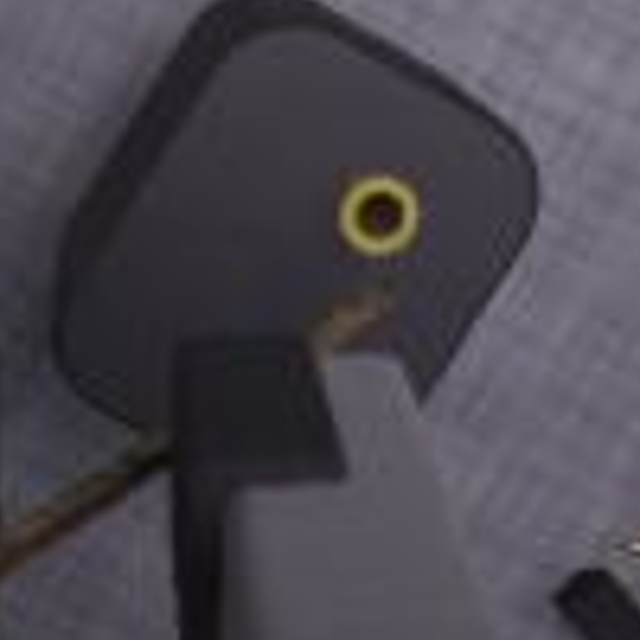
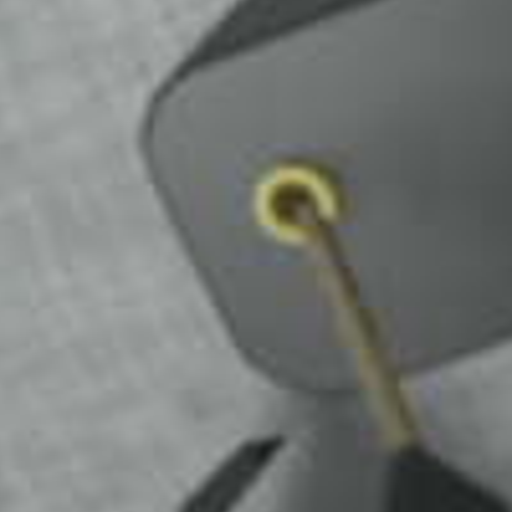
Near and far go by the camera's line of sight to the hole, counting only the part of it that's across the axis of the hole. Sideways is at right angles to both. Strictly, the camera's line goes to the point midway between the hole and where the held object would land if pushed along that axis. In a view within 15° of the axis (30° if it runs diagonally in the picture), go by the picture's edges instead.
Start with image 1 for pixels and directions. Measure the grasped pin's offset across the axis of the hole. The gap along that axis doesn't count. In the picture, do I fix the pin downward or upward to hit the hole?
Fix it upward in the picture.
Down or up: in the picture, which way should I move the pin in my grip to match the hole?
up
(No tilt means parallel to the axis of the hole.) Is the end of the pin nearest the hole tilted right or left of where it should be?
right
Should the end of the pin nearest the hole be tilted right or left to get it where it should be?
left
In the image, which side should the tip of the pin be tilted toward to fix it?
Left
